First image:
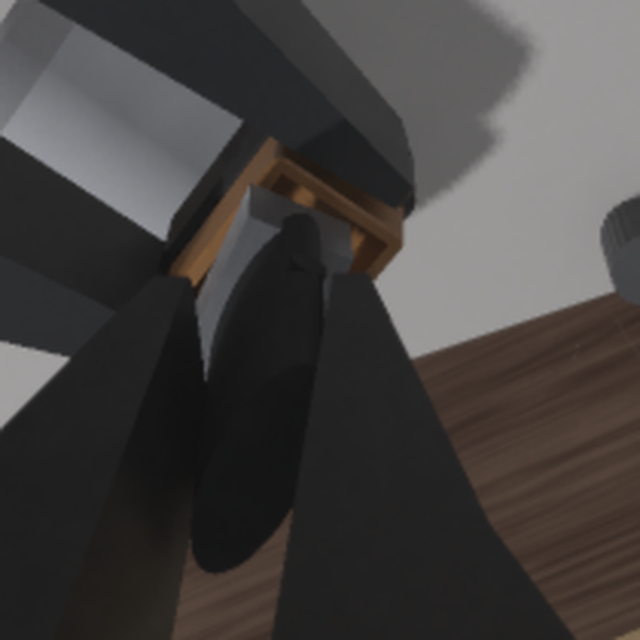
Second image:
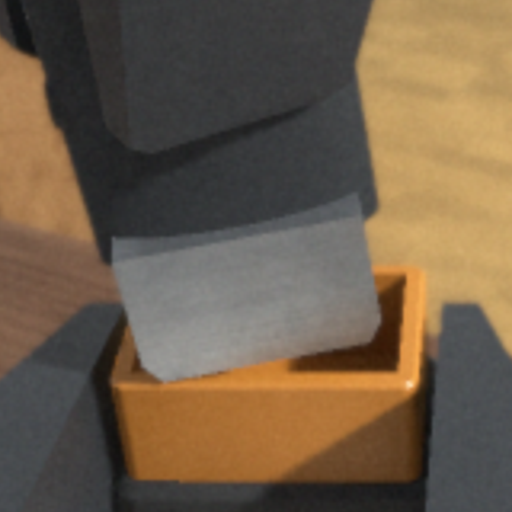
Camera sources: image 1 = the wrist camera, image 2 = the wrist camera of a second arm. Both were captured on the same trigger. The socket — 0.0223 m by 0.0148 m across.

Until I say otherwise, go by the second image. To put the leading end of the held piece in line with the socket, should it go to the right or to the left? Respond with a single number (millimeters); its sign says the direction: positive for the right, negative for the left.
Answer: 1
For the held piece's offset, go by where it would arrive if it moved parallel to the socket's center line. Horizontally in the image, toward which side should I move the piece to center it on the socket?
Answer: The right.
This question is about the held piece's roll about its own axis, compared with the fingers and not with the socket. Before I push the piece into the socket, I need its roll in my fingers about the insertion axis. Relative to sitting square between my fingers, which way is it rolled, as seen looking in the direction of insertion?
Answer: Clockwise
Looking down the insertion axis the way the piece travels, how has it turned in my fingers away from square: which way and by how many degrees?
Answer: Clockwise, 28 degrees
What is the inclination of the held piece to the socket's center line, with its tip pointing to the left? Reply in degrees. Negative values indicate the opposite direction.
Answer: -6
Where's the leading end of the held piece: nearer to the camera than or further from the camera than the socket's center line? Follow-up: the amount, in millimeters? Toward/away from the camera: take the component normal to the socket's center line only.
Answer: Nearer, 2 mm
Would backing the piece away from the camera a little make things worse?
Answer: No
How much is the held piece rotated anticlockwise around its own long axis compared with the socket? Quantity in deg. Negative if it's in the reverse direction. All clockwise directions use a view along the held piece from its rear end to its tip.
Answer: 11
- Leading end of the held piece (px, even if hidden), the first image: (265, 269)
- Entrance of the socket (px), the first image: (279, 279)
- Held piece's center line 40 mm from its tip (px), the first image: (259, 444)
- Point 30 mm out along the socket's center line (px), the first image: (261, 423)
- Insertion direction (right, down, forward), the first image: [-0.01, -0.52, 0.85]
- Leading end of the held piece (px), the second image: (262, 326)
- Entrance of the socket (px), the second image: (273, 320)
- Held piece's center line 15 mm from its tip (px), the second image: (226, 172)
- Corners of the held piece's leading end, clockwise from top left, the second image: (161, 310), (354, 274), (370, 342), (164, 382)
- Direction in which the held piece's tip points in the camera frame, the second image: [0.11, 0.77, 0.62]
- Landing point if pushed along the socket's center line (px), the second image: (264, 336)
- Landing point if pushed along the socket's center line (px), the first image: (266, 265)
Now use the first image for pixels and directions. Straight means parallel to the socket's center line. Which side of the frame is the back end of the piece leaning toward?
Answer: Right
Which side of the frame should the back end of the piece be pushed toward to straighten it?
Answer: Left
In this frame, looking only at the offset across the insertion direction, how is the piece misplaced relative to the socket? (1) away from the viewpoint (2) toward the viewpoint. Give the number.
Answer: 2
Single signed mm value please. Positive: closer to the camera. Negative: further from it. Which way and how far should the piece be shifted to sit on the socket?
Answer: -2
